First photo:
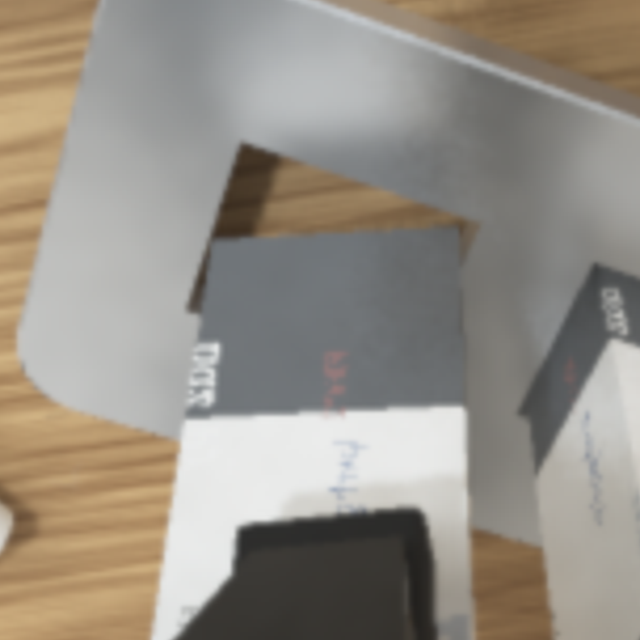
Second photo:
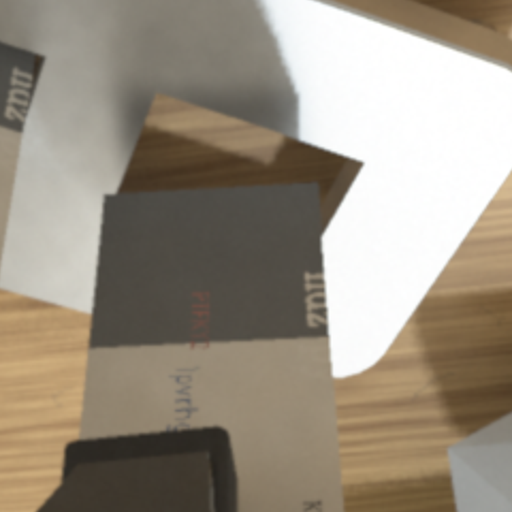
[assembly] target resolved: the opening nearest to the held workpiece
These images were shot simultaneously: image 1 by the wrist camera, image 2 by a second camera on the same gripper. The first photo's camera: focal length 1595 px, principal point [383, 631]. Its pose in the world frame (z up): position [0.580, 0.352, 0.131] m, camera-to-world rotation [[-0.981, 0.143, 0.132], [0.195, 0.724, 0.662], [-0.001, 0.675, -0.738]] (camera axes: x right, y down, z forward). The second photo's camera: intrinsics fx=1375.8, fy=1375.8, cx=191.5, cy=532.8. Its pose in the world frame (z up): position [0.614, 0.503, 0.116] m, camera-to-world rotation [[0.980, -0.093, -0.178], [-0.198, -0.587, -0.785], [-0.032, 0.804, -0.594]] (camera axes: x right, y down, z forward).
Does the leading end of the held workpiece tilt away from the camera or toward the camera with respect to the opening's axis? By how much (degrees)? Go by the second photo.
Away, 6°
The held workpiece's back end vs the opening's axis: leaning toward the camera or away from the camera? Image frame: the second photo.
Toward
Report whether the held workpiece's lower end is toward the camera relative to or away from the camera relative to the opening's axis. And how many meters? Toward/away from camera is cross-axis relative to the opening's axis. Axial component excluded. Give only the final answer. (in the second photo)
Away, 0.0007 m
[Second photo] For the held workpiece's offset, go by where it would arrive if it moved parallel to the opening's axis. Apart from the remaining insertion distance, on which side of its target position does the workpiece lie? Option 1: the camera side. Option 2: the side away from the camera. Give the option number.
2
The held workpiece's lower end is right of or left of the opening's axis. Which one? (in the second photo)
Left
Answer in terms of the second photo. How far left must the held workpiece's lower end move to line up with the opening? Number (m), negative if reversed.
-0.0013
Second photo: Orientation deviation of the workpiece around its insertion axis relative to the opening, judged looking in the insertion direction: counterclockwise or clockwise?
counterclockwise
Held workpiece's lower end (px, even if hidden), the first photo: [344, 308]
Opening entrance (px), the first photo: [330, 268]
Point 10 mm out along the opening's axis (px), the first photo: [327, 332]
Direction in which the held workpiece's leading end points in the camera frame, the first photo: [0.02, -0.74, 0.67]
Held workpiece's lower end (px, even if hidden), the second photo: [215, 253]
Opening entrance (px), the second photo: [231, 194]
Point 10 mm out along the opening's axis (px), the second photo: [229, 266]
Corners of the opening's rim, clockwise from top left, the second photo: [156, 92], [366, 161], [296, 282], [102, 224]
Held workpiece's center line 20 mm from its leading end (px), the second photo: [214, 399]
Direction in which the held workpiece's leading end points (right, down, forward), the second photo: [0.02, -0.74, 0.67]
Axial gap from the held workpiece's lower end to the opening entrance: 0.0075 m
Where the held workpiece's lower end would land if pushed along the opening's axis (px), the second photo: [217, 199]
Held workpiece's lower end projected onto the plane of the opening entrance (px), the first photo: [345, 260]
